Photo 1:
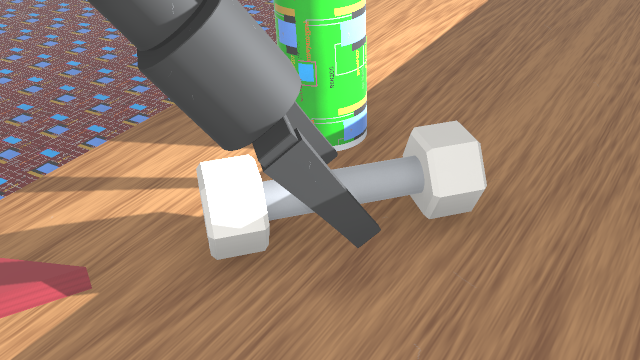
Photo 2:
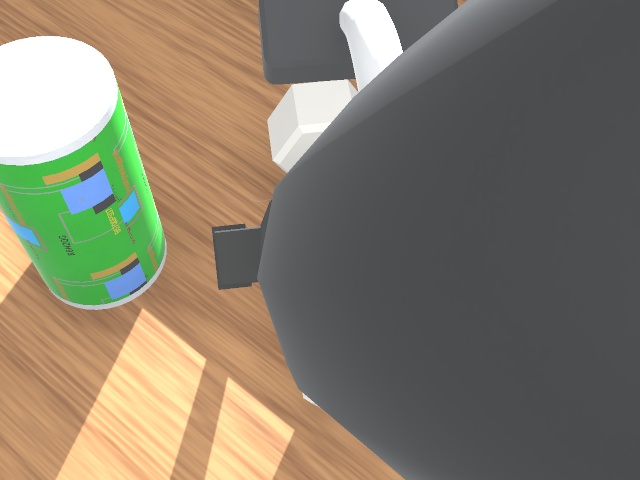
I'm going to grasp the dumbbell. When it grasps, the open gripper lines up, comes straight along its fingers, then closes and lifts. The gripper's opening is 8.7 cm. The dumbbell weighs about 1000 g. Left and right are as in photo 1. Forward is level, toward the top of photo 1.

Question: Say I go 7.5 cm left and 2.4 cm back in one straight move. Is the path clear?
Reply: Yes.
